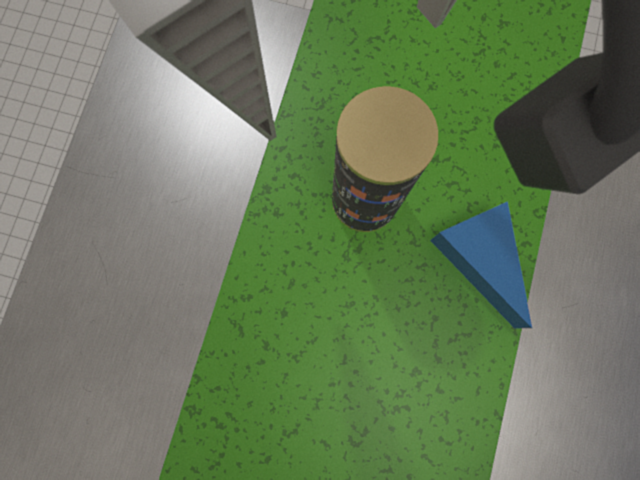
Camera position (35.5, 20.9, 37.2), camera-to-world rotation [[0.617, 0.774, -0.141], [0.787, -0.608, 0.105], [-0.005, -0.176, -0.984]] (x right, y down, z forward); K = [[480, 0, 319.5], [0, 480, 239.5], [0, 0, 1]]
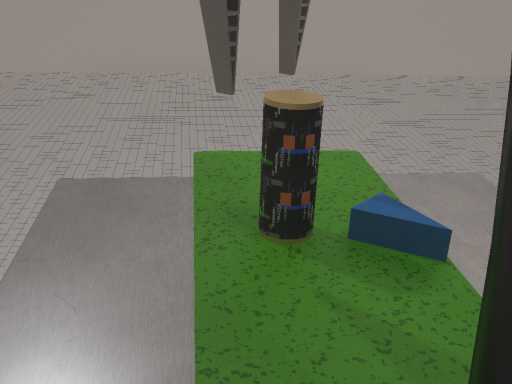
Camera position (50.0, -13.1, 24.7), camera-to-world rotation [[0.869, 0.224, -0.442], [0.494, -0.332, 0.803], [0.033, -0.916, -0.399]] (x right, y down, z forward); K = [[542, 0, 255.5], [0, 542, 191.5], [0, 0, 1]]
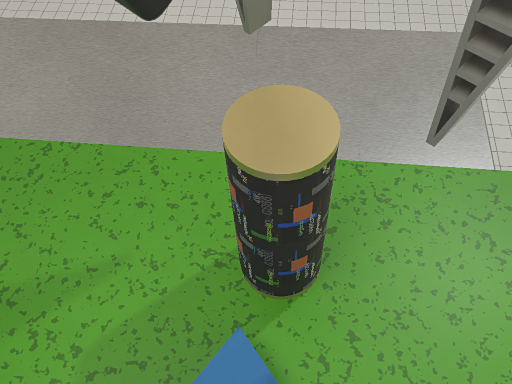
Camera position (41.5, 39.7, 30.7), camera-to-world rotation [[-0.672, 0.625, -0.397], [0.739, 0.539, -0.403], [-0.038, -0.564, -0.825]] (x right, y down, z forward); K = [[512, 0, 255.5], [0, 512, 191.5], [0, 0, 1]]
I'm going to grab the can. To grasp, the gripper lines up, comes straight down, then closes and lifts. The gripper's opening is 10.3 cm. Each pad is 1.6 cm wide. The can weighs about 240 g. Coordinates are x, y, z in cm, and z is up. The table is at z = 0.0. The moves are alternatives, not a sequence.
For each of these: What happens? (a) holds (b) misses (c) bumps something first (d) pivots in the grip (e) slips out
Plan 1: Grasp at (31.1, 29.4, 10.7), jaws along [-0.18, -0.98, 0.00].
a
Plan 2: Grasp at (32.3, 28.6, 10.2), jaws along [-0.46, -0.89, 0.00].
e
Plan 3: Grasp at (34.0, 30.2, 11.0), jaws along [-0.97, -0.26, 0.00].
c
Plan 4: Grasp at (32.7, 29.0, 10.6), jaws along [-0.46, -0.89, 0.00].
e
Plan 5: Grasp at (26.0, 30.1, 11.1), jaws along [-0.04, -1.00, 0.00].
b
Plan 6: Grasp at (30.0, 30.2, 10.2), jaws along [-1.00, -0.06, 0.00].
a
